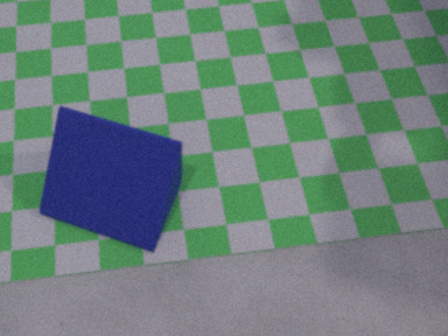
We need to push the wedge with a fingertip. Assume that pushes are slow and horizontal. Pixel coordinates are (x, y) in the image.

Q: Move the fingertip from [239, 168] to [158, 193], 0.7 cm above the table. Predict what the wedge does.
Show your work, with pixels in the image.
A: In the image, it goes mostly left.
The center of mass is at [113, 175]. Projected to the push's height, it's at [114, 181].
The push's line passes below the center of mass.
Pushing left, below the center of mass, turns it clockwise.
Answer: It slides, and turns clockwise by about 5° (seen from above).
